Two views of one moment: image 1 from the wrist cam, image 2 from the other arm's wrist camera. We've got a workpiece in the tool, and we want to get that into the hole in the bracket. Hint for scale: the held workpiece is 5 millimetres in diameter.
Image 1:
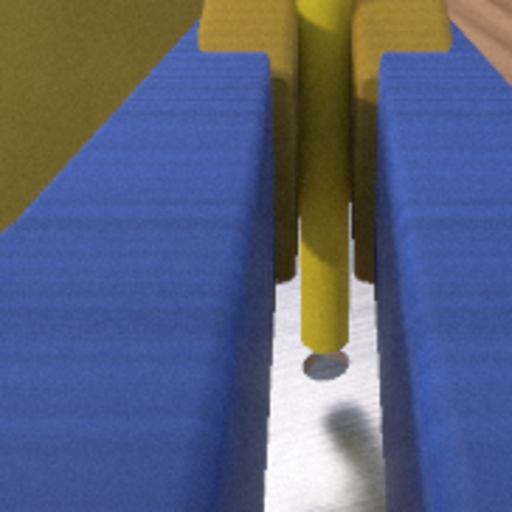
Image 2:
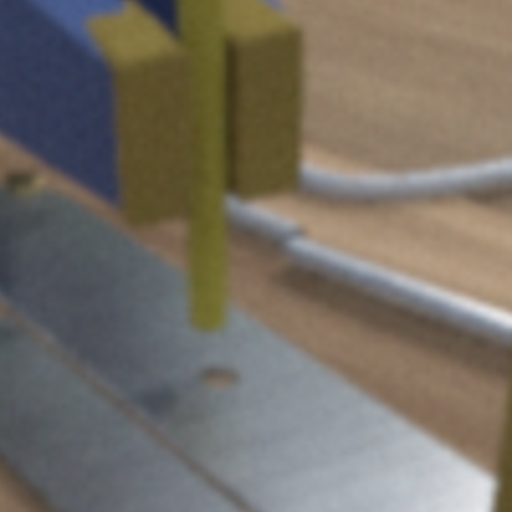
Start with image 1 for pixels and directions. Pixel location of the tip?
[325, 344]
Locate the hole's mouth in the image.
[325, 364]
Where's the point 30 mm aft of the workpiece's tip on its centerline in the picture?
[325, 81]
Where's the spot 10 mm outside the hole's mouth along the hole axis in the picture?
[312, 292]
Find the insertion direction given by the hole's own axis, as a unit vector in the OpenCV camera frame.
[0.14, 0.85, 0.51]
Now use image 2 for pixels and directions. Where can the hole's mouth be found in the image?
[220, 376]
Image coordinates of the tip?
[208, 326]
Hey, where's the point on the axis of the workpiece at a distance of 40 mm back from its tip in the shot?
[202, 15]
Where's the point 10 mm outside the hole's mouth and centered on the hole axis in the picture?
[227, 304]
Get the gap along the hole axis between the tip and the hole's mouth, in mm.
6 mm
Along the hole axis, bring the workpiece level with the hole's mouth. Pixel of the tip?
[204, 365]
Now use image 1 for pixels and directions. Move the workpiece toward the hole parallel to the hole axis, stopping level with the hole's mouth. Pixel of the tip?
[332, 384]
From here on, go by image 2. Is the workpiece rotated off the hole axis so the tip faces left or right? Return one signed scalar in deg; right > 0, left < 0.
6
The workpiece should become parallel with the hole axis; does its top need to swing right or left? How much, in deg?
right, 6°
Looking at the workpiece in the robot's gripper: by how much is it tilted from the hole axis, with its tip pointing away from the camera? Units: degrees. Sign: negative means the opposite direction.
7
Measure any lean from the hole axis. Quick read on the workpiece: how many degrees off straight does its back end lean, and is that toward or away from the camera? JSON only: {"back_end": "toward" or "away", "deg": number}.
{"back_end": "toward", "deg": 7}
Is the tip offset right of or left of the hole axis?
left
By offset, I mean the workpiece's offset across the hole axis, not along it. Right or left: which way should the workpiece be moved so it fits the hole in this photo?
right
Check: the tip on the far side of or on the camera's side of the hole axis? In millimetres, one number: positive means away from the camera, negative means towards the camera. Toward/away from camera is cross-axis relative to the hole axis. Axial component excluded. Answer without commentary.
3
